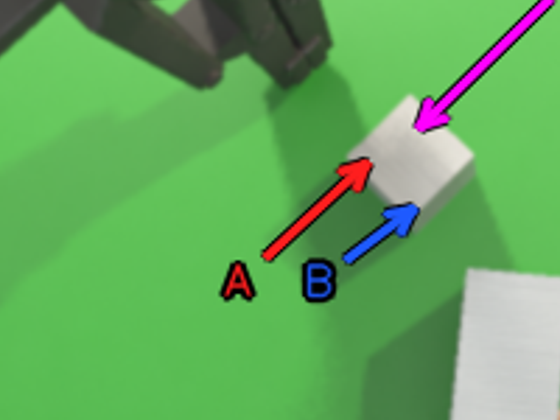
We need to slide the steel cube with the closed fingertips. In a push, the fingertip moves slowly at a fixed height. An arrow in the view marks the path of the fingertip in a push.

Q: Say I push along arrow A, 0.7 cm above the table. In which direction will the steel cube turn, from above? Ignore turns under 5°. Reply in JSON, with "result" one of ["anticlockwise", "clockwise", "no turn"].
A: {"result": "clockwise"}
